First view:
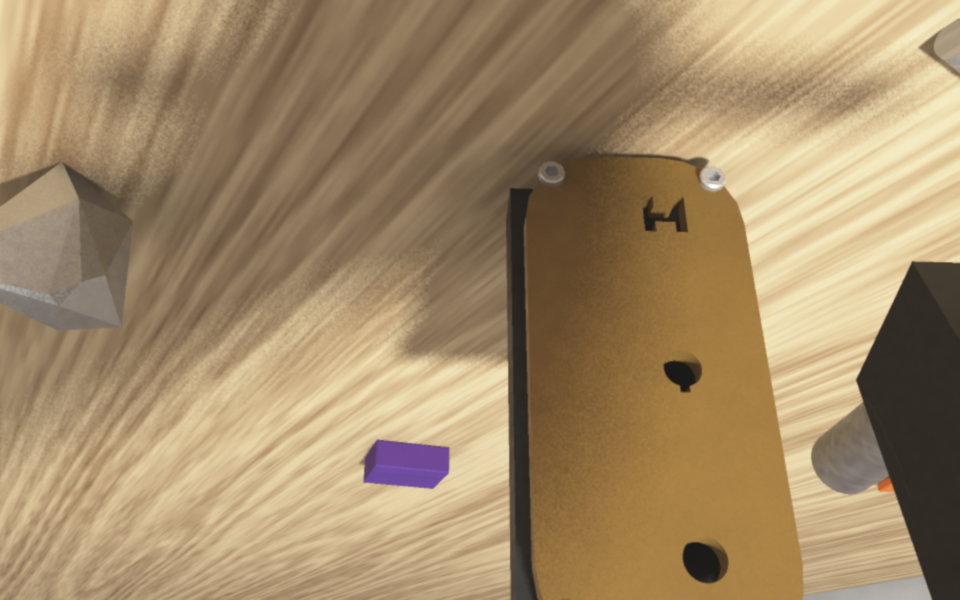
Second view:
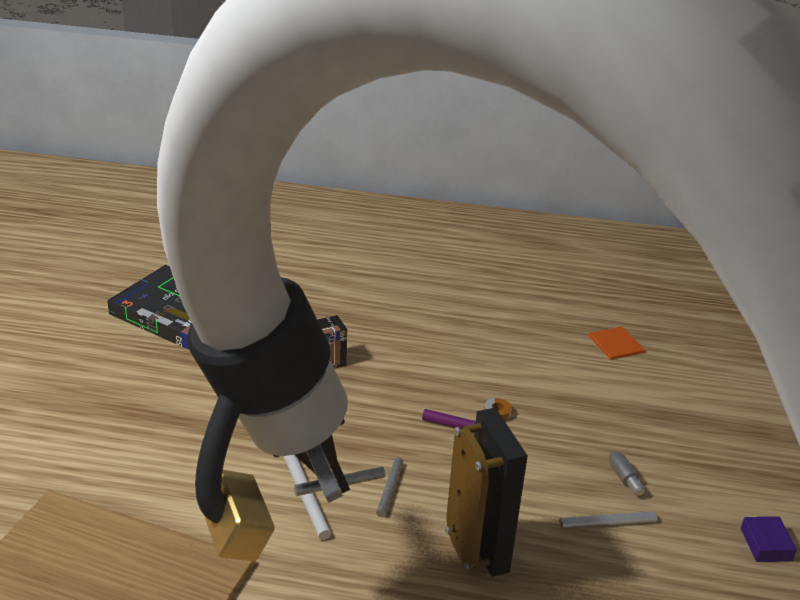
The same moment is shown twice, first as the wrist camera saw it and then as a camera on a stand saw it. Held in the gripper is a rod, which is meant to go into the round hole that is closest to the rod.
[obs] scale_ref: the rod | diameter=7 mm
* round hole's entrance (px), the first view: (705, 559)
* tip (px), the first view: (843, 462)
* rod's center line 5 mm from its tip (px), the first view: (863, 447)
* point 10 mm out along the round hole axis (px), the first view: (723, 546)
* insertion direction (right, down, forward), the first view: [-0.04, 0.47, 0.88]
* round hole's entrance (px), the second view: (463, 455)
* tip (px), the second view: (383, 472)
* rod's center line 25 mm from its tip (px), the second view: (344, 480)
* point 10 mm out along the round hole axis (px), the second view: (449, 458)
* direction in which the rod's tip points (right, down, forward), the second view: [0.94, -0.15, 0.31]
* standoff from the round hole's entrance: 53.7 mm
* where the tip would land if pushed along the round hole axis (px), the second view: (463, 455)
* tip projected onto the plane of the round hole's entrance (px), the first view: (705, 559)

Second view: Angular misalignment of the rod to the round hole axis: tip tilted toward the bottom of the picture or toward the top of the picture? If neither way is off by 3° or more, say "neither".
neither

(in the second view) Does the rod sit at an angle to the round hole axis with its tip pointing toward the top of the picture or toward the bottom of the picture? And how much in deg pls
0°

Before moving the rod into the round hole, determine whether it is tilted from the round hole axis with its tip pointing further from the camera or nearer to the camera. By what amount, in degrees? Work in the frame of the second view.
0°
